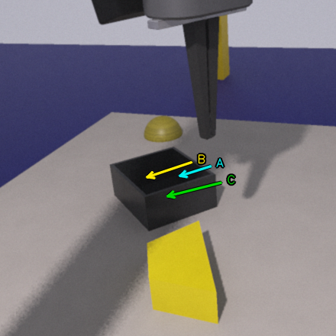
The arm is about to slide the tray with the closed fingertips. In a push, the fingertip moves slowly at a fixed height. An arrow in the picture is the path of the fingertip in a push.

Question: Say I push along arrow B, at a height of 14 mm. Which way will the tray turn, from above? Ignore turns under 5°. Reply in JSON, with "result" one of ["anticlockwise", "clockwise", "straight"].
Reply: {"result": "anticlockwise"}
